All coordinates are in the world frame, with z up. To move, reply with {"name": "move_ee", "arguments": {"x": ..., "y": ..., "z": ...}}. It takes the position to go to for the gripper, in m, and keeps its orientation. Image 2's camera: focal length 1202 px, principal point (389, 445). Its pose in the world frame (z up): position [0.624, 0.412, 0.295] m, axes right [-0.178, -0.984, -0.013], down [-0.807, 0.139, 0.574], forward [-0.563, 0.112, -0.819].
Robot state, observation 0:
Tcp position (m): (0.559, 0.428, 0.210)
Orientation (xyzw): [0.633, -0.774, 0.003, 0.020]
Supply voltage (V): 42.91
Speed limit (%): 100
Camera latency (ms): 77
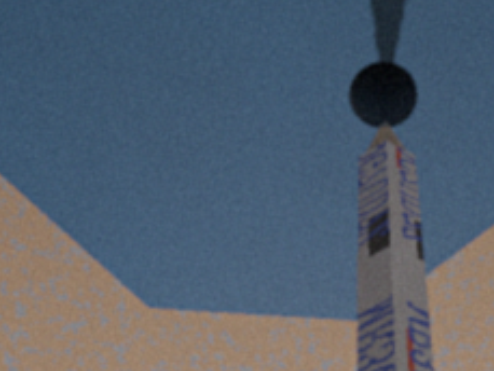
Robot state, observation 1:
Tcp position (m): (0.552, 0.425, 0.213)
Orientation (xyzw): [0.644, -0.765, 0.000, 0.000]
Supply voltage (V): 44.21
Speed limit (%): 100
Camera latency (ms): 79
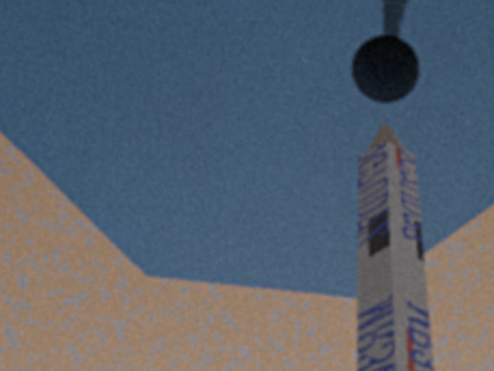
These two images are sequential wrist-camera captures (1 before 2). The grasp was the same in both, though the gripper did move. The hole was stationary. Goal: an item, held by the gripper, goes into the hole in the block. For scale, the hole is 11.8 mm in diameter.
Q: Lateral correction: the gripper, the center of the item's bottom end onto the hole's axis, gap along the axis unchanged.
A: {"name": "move_ee", "arguments": {"x": 0.559, "y": 0.424, "z": 0.213}}
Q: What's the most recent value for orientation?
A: [0.644, -0.765, 0.000, 0.000]
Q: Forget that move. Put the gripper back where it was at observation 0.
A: {"name": "move_ee", "arguments": {"x": 0.559, "y": 0.428, "z": 0.210}}
